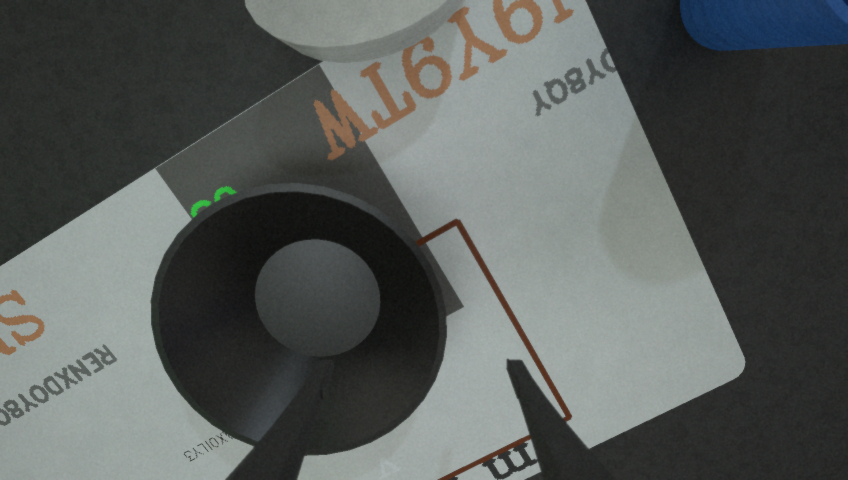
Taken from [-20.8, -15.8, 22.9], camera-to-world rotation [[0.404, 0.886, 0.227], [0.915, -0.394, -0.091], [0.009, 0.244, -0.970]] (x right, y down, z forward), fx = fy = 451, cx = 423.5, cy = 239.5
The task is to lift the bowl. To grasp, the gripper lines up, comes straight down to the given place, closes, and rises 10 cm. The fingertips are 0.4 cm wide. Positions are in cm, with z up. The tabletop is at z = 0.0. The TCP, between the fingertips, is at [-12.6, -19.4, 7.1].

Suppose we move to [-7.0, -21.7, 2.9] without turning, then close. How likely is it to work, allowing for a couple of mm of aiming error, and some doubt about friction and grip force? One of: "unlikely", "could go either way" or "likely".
unlikely

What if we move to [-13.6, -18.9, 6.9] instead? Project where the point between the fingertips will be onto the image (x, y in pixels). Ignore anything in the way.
[421, 336]

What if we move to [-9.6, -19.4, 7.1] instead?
[451, 426]

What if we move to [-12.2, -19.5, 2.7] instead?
[422, 325]

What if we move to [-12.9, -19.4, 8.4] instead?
[417, 376]
